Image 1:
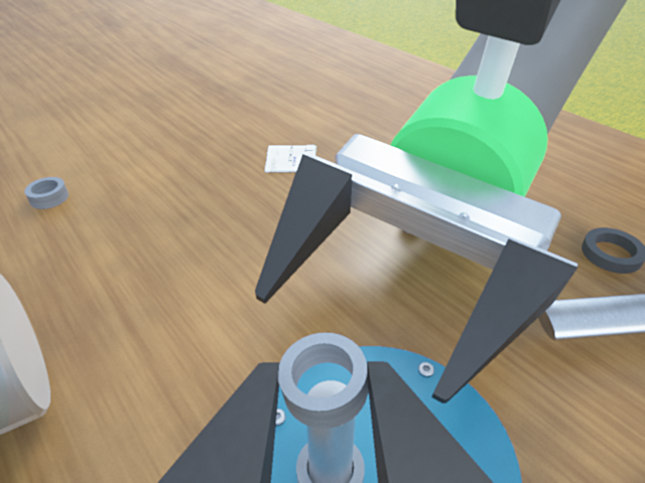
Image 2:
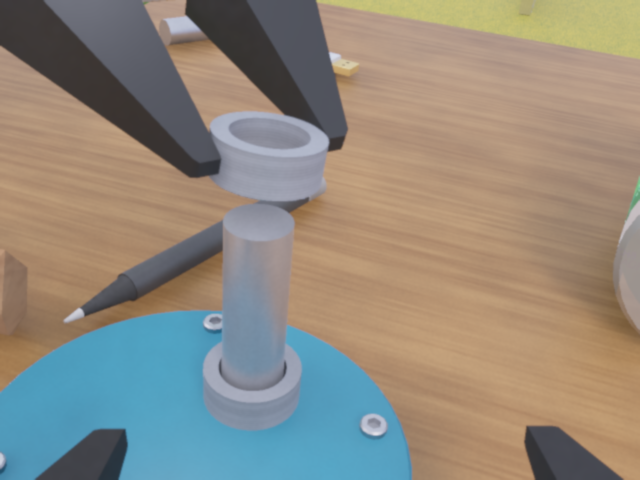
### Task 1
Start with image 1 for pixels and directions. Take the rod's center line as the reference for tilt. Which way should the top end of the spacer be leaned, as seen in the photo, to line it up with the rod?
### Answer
Right
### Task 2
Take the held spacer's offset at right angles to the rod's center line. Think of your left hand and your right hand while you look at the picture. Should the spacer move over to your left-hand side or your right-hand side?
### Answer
It should move over to the right-hand side.
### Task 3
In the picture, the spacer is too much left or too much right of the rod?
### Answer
Too much left
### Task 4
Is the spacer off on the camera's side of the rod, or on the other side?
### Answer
the camera's side
